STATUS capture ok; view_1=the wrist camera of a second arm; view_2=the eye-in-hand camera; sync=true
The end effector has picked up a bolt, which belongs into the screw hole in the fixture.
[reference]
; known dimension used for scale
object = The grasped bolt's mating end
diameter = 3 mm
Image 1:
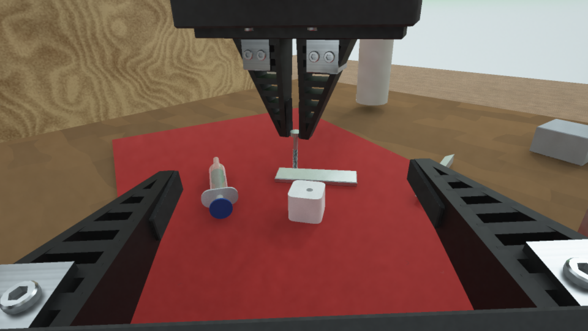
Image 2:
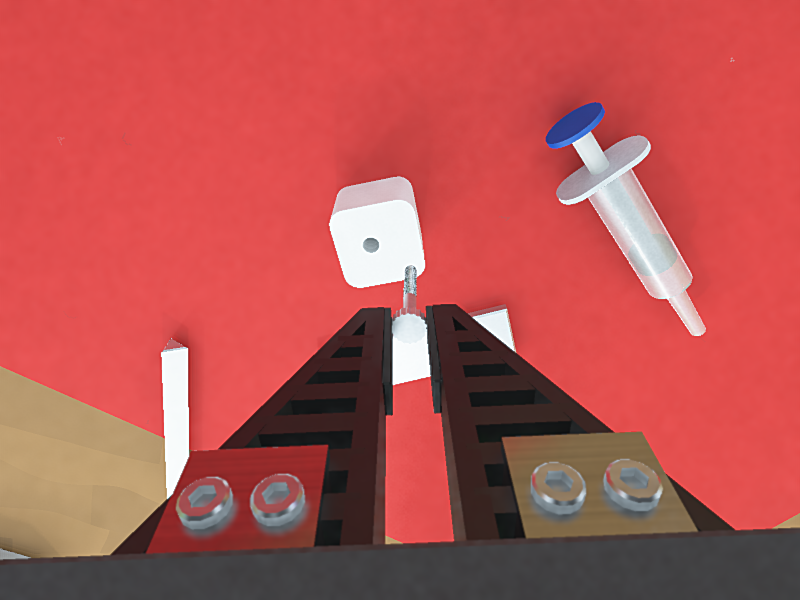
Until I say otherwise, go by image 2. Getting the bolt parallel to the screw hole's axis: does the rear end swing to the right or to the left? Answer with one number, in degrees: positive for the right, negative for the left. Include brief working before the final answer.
Tip at (410, 270)
20 mm back along its center line: (409, 314)
If it were straight, that would be at (413, 316)
The difference has a component of 4.3 px to the left
At about 4.83 px/mm, that's 4.3 / 4.83 = 0.9 mm
Its rear end leans asin(0.9 / 20) = 3° that way, so its tip points to the right
So: 3
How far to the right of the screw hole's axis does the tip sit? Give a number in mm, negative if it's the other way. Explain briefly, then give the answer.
Tip at (410, 270), screw hole at (371, 245)
Gap along the axis ≈ 14.6 mm
Pushed straight in, it lands at (409, 244)
Its miss has a component of 38.0 px to the right
Scale that way ≈ 3.77 px/mm
Offset = 38.0 / 3.77 = 10.1 mm
So: 10.1
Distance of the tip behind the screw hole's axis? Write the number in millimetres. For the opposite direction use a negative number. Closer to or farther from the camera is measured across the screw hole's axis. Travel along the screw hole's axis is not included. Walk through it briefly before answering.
Image 2: tip at (410, 270), screw hole at (371, 245)
Image 1: tip at (295, 167), screw hole at (309, 189)
Let g be the gap along the axis, d the offset away from image 2's camera, and s the offset to the right in image 2
s ≈ 10.1 mm
In image 2 it looks 5.1 mm out along the axis: 0.43 g + 0.9 d - 0.08 s = 5.1
In image 1 it looks 14.4 mm out along the axis: 0.87 g + 0.46 d + 0.19 s = 14.4
Solving: g = 14.6 mm, d = -0.4 mm
So: -0.4
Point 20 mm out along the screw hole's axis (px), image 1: (309, 162)
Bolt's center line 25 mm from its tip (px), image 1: (295, 132)
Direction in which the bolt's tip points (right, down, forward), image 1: [-0.01, 0.89, 0.45]
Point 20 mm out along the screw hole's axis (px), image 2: (367, 282)
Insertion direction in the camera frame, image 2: [-0.01, -0.52, 0.85]
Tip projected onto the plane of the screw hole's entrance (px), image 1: (295, 187)
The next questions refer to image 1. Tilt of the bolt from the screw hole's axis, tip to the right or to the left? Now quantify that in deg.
Left, 2°
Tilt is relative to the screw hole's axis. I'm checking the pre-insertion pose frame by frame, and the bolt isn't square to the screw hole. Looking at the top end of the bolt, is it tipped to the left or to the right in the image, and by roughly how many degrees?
To the right, about 2°
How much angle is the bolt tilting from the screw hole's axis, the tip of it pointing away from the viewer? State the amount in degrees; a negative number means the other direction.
2
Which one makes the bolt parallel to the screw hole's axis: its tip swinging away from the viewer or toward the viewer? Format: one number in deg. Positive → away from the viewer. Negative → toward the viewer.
-2
